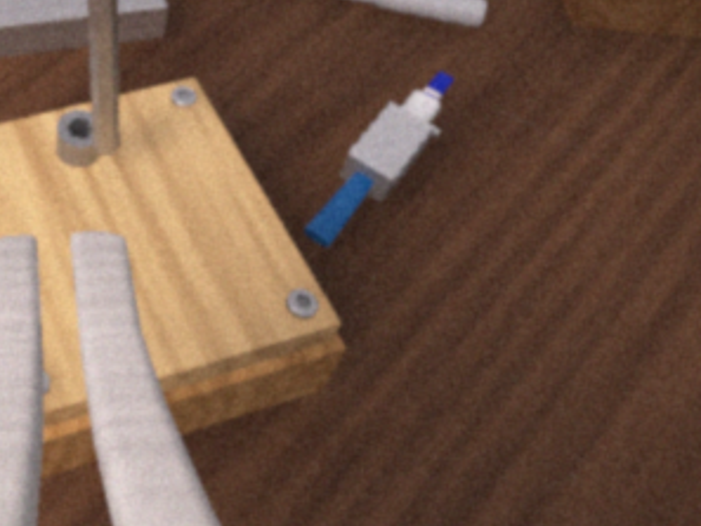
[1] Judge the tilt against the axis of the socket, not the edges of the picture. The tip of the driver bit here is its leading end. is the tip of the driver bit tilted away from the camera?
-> no
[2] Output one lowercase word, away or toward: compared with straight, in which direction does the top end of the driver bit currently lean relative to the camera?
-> away
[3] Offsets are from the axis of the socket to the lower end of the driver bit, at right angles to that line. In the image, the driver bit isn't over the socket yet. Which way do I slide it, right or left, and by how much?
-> Left, 6.1 mm
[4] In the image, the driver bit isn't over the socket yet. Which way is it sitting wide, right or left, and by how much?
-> Right, 6.1 mm
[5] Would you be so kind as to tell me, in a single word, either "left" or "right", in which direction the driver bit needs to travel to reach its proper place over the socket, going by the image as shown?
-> left
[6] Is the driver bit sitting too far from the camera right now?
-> No
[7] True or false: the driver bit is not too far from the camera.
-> True
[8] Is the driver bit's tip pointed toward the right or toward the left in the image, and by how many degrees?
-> Toward the right, 6°
